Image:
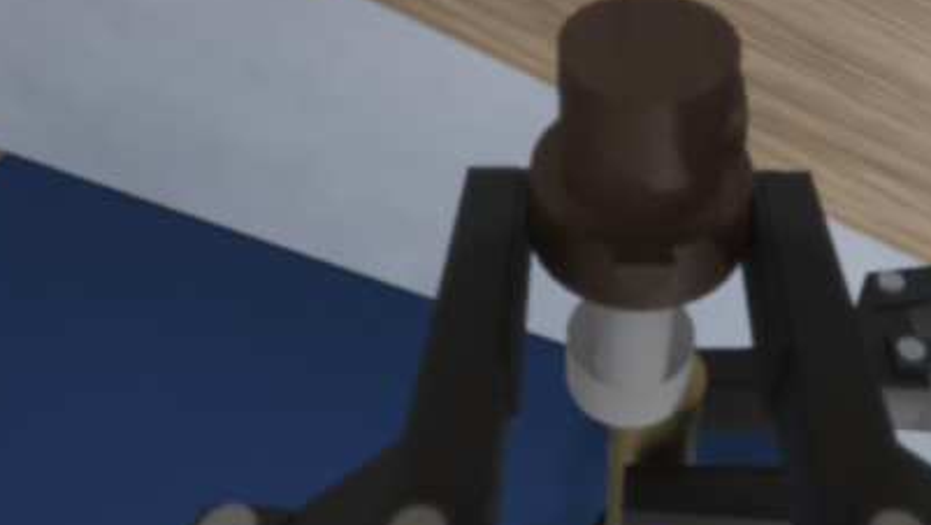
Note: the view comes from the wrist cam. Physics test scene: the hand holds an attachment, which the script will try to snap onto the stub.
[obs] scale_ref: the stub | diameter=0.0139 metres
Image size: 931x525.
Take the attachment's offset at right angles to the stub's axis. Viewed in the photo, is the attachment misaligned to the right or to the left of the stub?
Left
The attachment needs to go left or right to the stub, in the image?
Right
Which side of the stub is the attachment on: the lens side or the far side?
the lens side
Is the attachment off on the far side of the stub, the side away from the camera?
No
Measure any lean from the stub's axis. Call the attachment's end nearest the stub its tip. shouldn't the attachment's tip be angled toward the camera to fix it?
yes
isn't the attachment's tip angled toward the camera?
no
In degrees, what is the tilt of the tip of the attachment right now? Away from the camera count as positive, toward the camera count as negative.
+2°
